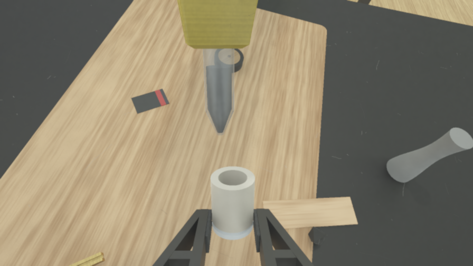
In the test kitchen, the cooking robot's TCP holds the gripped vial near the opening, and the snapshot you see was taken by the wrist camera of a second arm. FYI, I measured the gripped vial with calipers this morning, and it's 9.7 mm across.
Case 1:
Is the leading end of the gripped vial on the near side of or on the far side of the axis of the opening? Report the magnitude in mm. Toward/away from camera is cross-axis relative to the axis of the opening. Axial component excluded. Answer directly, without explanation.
near side, 1.1 mm
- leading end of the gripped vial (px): (220, 134)
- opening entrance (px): (232, 177)
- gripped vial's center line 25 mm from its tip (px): (218, 60)
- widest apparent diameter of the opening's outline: 29 px
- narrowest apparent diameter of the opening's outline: 16 px
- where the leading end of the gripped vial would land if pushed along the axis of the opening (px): (221, 179)
